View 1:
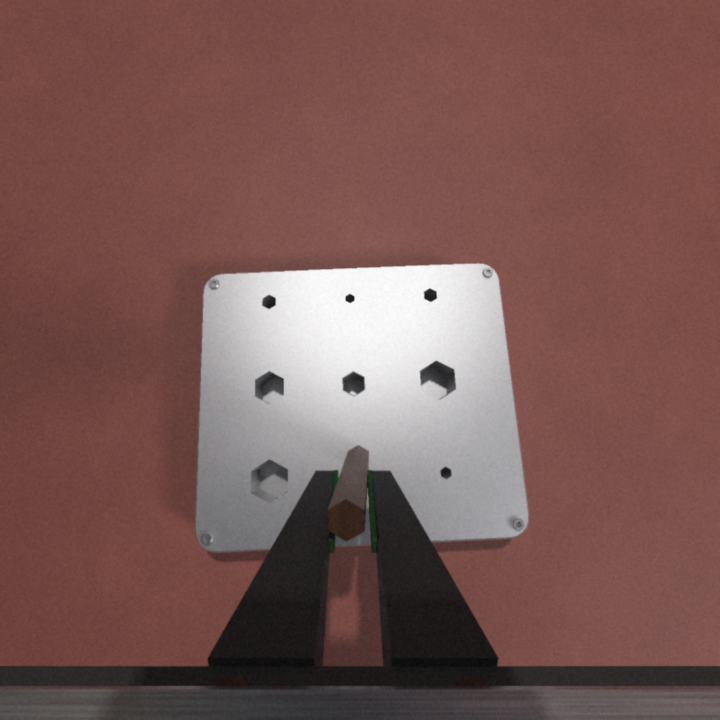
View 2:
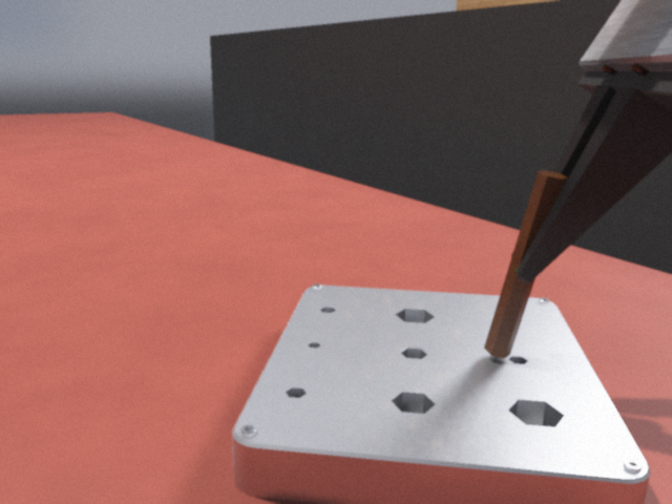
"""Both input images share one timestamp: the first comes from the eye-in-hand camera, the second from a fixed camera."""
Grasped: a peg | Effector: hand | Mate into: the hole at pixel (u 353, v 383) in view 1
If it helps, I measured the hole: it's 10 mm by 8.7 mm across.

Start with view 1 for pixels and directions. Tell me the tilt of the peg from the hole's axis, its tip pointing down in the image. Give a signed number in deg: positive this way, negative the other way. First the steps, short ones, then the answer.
Tip at (358, 457)
50 mm back along its center line: (350, 496)
If it were straight, that would be at (361, 465)
The difference has a component of 32.0 px down in the image
At about 3.79 px/mm, that's 32.0 / 3.79 = 8.4 mm
Its back end leans asin(8.4 / 50) = 10° that way, so its tip points up in the image
Answer: -10
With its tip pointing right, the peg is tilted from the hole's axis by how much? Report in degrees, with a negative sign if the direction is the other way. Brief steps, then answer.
Tip at (358, 457)
50 mm back along its center line: (350, 496)
If it were straight, that would be at (361, 465)
The difference has a component of 10.2 px left
At about 3.63 px/mm, that's 10.2 / 3.63 = 2.8 mm
Its back end leans asin(2.8 / 50) = 3° that way, so its tip points right
Answer: 3
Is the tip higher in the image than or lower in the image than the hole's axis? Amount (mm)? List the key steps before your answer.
Tip at (358, 457), hole at (353, 383)
Gap along the axis ≈ 2.5 mm
Pushed straight in, it lands at (358, 456)
Its miss has a component of 73.1 px down in the image
Scale that way ≈ 2.45 px/mm
Offset = 73.1 / 2.45 = 29.8 mm
Answer: lower, 29.8 mm
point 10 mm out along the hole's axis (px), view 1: (353, 380)
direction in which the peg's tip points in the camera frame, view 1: [0.06, 0.04, 1.00]
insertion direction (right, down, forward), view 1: [0.00, 0.20, 0.98]
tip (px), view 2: (496, 351)
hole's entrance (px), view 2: (414, 352)
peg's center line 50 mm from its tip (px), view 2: (537, 224)
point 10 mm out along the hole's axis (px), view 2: (415, 327)
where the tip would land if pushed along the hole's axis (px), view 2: (496, 357)
